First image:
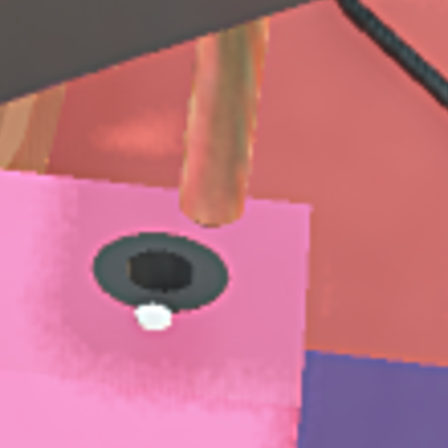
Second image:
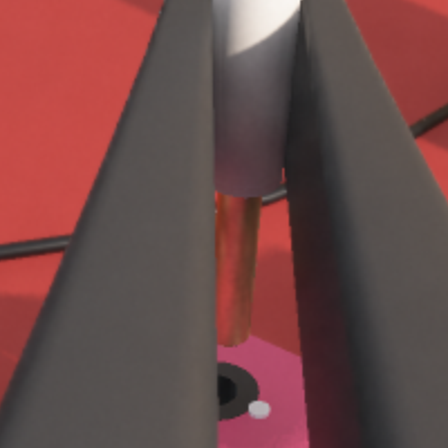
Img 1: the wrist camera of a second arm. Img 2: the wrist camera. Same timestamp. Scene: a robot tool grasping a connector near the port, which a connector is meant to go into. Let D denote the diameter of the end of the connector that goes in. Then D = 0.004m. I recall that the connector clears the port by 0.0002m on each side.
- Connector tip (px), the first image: [210, 214]
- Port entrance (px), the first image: [160, 271]
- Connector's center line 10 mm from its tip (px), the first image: [227, 74]
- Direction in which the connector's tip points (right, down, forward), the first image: [-0.05, 0.85, 0.52]
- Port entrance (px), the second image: [214, 390]
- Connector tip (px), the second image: [227, 337]
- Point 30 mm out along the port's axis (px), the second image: [224, 113]
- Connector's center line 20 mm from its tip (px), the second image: [243, 155]
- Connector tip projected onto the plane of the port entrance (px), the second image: [226, 373]
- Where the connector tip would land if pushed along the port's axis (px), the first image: [204, 272]
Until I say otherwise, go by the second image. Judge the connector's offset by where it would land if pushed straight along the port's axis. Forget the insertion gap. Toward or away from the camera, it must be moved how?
Toward the camera
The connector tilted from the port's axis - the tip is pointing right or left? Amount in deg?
Left, 2 degrees
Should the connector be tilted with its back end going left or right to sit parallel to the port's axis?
Left
